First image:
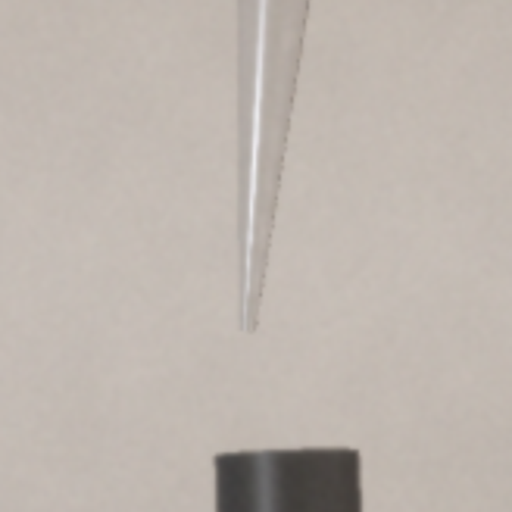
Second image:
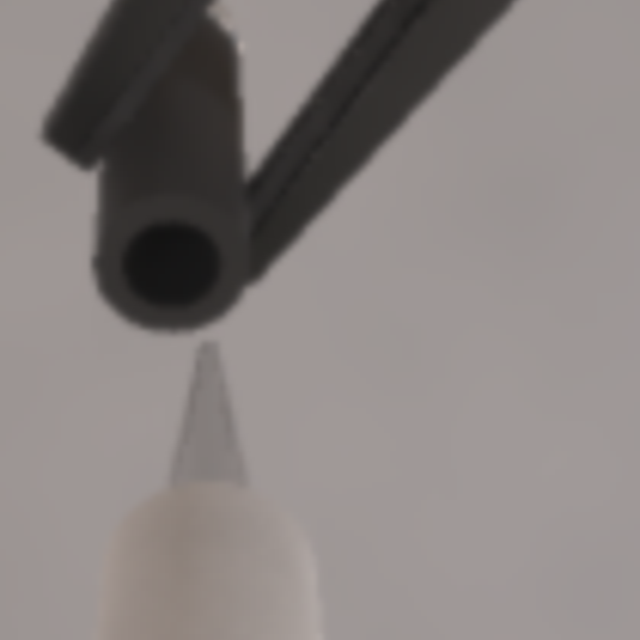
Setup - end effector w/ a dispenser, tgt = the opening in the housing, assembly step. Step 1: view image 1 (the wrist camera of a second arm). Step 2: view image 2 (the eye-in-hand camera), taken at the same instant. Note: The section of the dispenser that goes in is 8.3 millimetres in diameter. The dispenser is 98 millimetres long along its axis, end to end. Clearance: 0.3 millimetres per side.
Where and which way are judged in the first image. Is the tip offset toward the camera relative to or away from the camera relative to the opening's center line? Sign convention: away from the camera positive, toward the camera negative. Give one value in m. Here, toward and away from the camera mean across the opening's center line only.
-0.001
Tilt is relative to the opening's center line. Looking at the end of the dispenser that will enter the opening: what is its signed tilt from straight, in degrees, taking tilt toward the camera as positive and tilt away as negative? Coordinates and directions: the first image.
-7°
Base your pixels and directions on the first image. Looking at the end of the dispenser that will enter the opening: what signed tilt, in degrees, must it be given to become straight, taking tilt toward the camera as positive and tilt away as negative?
7°
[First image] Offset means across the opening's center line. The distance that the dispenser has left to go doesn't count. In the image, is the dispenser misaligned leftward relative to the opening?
Yes
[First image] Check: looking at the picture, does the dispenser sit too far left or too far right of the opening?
Too far left
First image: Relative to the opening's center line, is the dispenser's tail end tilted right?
yes
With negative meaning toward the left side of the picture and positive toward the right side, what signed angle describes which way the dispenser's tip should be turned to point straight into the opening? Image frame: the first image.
+7°
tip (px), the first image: (247, 331)
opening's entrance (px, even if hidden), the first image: (286, 453)
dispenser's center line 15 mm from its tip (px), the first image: (259, 179)
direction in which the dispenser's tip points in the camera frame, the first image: [-0.08, 1.00, -0.02]
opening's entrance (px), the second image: (171, 265)
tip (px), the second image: (209, 349)
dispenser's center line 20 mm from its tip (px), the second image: (208, 444)
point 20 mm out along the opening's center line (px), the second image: (170, 384)
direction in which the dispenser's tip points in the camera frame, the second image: [0.04, -0.41, 0.91]
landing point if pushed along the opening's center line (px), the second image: (207, 279)
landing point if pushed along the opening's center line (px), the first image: (251, 454)
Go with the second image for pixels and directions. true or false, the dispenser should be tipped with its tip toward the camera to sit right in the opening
true
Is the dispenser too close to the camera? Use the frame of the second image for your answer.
No.
